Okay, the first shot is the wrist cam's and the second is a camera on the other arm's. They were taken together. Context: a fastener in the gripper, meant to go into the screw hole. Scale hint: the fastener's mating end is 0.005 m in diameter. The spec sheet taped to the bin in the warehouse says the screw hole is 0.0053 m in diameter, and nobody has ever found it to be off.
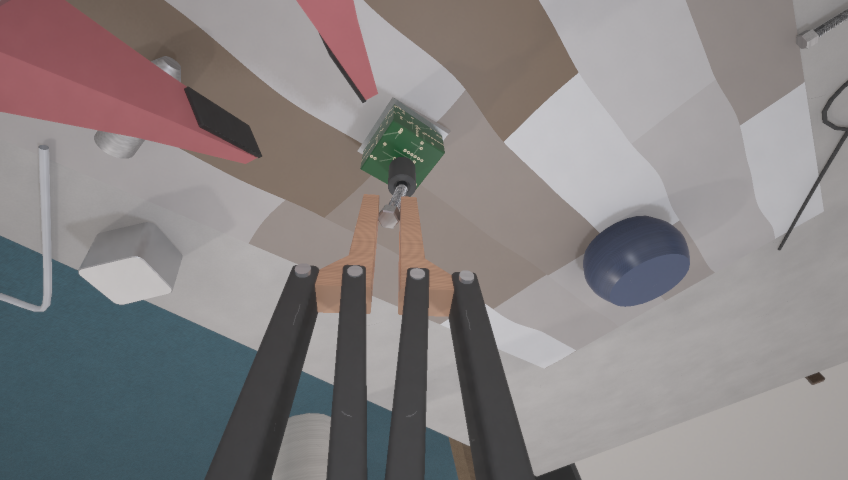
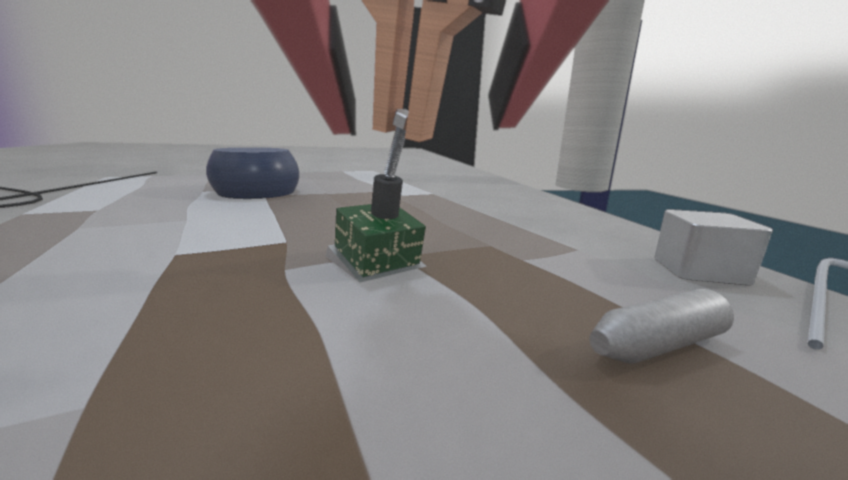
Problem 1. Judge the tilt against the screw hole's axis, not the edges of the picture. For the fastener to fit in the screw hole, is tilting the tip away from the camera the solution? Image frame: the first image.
No
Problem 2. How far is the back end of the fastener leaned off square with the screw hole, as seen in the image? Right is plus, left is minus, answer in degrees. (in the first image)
-11°
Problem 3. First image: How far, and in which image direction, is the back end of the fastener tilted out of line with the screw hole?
11° to the left
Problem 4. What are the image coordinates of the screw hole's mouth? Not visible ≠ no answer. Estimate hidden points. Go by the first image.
(402, 187)
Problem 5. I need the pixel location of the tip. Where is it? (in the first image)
(402, 189)
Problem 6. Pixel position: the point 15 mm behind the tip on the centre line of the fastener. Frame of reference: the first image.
(394, 205)
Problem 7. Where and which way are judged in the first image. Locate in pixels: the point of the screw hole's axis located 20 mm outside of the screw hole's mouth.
(401, 212)
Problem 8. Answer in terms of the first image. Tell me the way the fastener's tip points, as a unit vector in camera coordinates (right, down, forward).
[0.15, -0.54, 0.83]
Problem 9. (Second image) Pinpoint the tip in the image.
(389, 174)
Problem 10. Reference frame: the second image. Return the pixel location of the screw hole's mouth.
(388, 178)
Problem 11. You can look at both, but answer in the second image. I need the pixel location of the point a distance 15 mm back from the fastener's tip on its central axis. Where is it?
(398, 142)
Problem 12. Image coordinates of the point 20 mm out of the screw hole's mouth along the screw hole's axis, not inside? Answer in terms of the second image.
(393, 130)
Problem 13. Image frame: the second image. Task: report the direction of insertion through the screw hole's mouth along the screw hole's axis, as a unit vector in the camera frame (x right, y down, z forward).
[-0.15, 0.88, 0.45]
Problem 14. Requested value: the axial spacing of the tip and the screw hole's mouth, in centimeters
0.16
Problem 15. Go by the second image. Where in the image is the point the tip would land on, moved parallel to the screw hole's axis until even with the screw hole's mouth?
(388, 178)
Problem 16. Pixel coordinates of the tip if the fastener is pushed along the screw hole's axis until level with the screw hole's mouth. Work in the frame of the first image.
(402, 187)
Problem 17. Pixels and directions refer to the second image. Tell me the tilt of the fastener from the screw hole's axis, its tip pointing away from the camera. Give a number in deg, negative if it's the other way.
9
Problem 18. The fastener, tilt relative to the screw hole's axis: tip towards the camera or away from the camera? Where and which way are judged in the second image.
away
